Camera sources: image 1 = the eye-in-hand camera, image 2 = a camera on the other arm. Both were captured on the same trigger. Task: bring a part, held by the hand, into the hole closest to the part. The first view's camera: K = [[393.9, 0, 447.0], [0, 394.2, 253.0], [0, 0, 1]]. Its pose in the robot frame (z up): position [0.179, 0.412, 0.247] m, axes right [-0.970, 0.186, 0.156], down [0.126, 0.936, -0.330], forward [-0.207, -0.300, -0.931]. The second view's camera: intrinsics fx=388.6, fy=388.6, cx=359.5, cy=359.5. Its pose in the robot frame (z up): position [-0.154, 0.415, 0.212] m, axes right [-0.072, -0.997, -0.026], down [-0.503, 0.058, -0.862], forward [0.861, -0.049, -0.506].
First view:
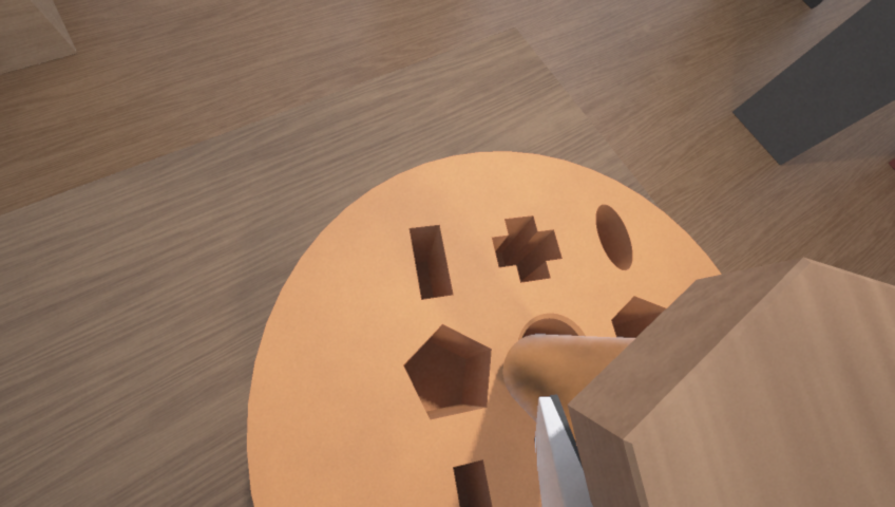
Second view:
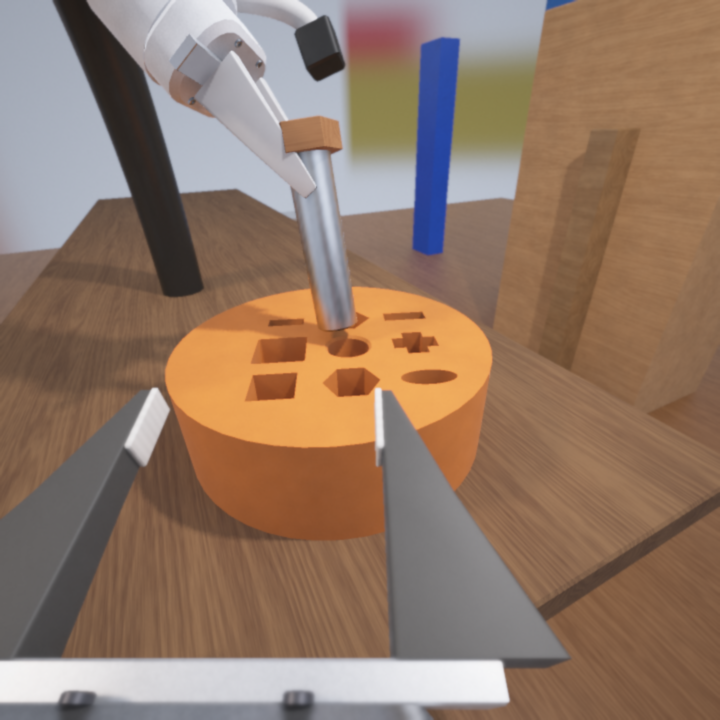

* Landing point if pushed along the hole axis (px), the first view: (530, 372)
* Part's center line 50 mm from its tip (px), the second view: (326, 259)
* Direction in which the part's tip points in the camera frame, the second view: [0.15, 0.93, 0.34]
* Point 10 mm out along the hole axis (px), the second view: (347, 333)
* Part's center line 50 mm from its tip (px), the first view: (577, 389)
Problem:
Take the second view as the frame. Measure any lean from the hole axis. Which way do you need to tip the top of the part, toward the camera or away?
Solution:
toward
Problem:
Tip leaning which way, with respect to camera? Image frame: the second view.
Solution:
Toward the camera.
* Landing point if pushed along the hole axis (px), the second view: (338, 338)
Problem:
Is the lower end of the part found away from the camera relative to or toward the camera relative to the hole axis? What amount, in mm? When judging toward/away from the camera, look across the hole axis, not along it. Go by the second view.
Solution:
Away, 13.4 mm
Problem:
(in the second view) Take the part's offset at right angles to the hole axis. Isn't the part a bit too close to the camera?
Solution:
No
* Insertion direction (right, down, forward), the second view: [0.03, 0.86, 0.51]
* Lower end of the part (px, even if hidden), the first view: (539, 371)
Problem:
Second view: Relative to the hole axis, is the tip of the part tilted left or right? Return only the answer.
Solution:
Right
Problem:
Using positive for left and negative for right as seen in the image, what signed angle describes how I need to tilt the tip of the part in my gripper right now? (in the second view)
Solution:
6.7°
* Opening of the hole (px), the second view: (348, 345)
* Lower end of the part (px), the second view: (338, 326)
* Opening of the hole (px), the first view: (554, 351)
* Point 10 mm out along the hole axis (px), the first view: (564, 349)
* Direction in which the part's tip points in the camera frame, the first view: [0.01, 0.19, 0.98]
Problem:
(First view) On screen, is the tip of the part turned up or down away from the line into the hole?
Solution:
up
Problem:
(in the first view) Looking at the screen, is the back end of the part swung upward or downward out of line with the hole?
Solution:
downward
